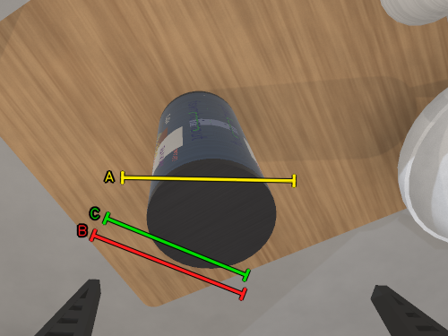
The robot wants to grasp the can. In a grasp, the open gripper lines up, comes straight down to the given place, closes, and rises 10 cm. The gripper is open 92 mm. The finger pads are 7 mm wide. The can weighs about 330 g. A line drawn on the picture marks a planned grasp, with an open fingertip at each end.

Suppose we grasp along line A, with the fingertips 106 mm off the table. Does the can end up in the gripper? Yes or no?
Yes
